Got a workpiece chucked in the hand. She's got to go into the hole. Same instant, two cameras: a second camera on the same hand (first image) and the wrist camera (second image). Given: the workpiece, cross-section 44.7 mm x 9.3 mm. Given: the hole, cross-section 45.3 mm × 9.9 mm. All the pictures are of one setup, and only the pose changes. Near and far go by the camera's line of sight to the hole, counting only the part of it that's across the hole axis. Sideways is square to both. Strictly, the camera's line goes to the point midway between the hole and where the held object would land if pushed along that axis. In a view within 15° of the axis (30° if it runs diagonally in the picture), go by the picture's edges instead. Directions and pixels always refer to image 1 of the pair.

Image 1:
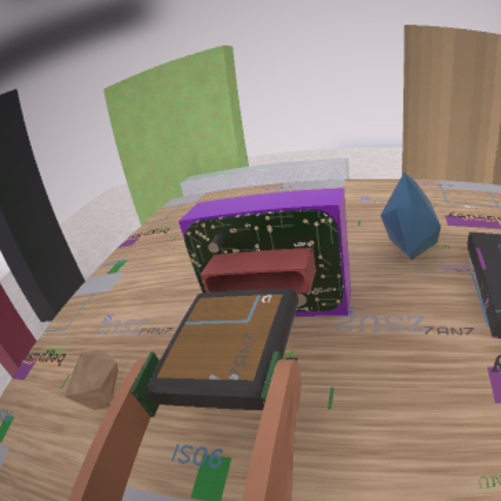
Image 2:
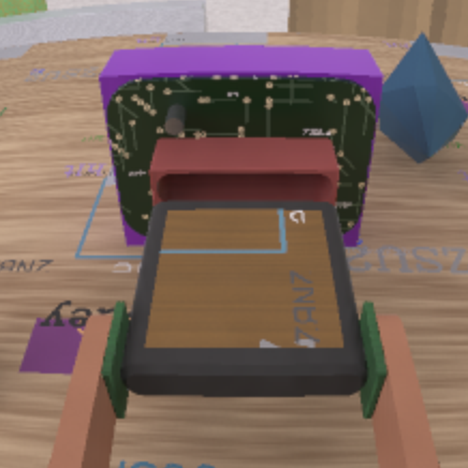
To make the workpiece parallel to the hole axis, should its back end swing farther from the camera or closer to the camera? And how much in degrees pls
0°
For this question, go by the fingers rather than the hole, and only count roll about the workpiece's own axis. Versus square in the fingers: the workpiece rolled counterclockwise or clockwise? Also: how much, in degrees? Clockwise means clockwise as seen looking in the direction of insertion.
0°
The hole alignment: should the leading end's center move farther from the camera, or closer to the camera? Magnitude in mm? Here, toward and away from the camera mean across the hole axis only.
0 mm
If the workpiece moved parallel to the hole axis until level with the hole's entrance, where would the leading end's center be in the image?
(253, 282)

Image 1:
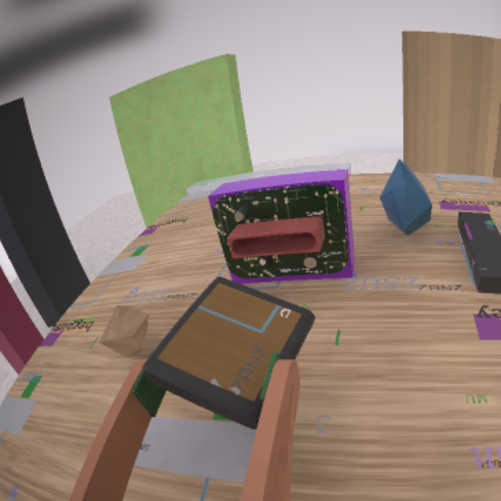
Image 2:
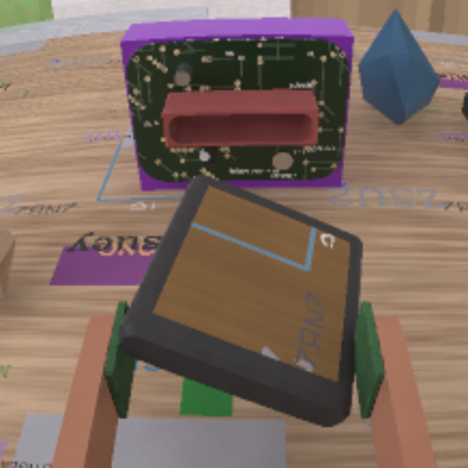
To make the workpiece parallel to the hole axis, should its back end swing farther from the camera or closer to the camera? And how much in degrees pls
6° closer
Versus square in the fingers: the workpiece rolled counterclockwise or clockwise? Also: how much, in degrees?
19° clockwise
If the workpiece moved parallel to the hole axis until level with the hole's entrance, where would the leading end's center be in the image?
(289, 243)

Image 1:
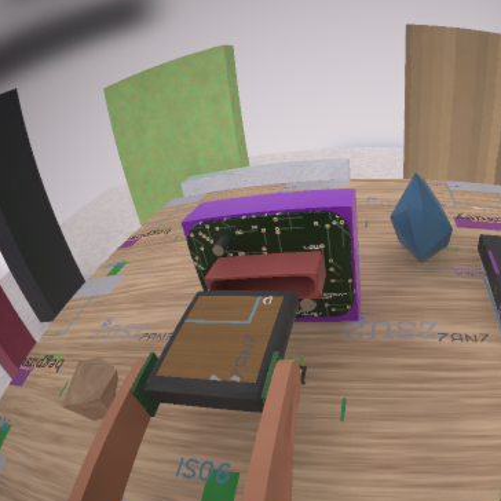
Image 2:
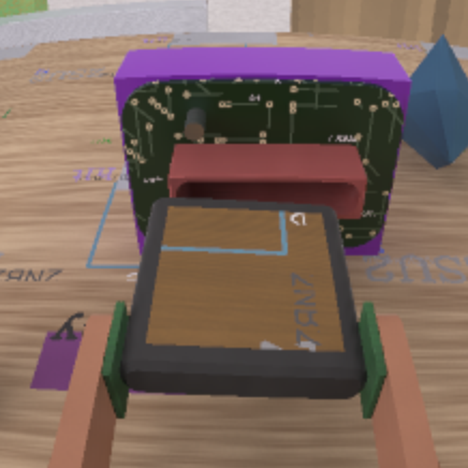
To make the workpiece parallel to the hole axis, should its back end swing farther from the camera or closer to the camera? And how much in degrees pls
0°
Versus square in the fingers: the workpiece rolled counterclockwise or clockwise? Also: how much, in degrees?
3° clockwise
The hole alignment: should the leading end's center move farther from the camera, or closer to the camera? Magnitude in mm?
5 mm closer
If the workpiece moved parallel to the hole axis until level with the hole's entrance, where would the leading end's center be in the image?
(248, 292)
